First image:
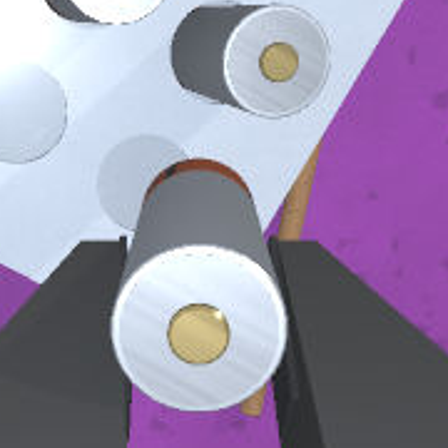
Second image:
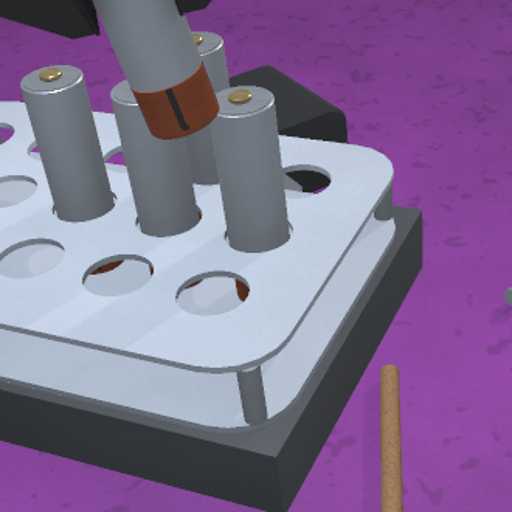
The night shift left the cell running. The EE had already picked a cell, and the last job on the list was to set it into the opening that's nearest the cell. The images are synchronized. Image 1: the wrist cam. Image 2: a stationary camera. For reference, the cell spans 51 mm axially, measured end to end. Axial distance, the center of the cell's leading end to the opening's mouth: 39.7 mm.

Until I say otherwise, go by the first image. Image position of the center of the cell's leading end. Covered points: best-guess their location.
(197, 214)
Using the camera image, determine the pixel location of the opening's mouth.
(145, 184)
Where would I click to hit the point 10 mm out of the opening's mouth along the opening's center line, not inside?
(155, 194)
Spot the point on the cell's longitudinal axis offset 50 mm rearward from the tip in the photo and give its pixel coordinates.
(198, 331)
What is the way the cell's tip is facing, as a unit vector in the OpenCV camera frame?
[0.09, -0.29, 0.95]
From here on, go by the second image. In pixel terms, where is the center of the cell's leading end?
(185, 120)
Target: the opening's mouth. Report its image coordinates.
(212, 292)
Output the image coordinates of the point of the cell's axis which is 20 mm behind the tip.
(145, 23)
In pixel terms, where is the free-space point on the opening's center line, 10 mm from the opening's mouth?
(205, 254)
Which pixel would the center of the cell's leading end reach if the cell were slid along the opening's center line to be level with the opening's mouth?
(214, 285)
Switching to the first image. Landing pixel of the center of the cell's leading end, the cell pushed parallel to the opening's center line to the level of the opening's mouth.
(149, 169)
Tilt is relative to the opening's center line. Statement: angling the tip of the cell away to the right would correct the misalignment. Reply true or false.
false
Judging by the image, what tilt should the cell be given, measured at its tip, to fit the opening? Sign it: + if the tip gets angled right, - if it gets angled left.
-11°
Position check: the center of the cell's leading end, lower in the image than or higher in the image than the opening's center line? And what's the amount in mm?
Higher, 2.4 mm
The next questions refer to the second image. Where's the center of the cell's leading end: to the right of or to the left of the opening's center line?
Right
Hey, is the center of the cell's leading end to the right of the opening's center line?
Yes
